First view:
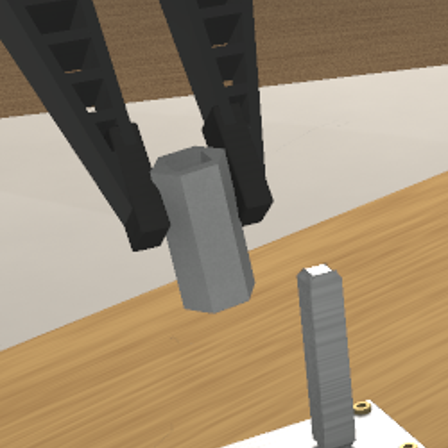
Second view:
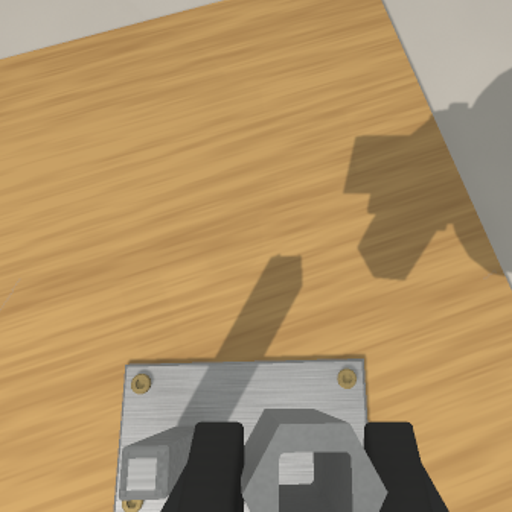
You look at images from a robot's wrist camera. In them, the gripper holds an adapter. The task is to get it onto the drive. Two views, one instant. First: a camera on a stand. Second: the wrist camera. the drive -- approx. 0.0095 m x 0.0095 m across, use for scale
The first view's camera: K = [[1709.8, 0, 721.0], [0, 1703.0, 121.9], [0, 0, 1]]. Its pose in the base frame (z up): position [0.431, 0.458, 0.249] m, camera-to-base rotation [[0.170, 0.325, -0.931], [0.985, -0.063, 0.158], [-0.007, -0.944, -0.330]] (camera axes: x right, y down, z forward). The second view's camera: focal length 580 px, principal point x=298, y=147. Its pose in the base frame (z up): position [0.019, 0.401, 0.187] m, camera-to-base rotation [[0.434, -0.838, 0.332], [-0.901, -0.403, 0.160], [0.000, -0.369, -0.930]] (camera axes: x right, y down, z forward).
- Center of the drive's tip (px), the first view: x=318, y=269
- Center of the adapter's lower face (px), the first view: x=220, y=296
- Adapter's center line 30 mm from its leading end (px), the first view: x=195, y=194
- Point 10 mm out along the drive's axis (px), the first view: x=315, y=236
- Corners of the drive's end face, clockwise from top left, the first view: x=299, y=268, x=325, y=261, x=337, y=270, x=311, y=278
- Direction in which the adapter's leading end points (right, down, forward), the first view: [0.10, 0.92, 0.39]
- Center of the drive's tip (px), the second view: x=141, y=474
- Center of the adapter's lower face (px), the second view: x=288, y=455
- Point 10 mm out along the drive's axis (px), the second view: x=127, y=482
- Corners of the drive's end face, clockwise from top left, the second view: x=123, y=452, x=162, y=451, x=160, y=496, x=120, y=497
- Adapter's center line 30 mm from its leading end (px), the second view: x=307, y=481
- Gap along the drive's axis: 1.2 mm
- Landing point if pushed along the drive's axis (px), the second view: x=288, y=454
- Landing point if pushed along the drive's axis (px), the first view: x=220, y=300

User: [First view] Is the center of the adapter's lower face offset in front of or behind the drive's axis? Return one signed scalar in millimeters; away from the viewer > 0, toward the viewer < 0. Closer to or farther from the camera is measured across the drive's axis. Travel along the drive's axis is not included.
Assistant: -12.6

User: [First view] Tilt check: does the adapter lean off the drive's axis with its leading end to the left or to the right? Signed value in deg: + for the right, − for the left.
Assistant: 6

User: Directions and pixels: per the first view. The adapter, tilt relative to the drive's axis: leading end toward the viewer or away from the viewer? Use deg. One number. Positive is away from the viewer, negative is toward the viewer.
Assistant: 2

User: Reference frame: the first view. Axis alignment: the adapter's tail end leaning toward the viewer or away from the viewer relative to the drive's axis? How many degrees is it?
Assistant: Toward, 2 degrees

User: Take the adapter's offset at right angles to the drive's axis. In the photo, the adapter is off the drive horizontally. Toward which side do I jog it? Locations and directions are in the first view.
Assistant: The right side

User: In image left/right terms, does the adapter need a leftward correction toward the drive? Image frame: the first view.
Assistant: No

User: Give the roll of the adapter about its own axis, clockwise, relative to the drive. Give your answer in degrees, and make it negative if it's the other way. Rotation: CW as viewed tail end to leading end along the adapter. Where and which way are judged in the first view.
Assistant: 1

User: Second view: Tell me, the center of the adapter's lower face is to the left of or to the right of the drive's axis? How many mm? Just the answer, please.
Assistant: Right, 28.7 mm
